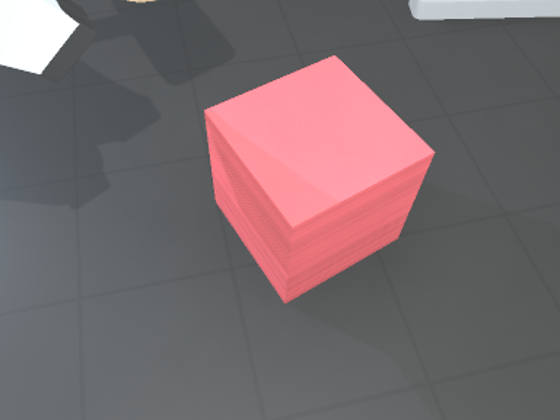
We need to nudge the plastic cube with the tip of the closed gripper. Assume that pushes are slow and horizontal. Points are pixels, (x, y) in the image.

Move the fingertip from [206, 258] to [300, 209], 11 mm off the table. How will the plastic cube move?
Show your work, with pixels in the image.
In the image, it goes mostly right.
The center of mass is at [309, 180]. Projected to the push's height, it's at [306, 204].
The push's line passes through the center of mass.
Pushing right, through the center of mass, slides it with almost no turn.
Answer: It slides along with almost no turn.
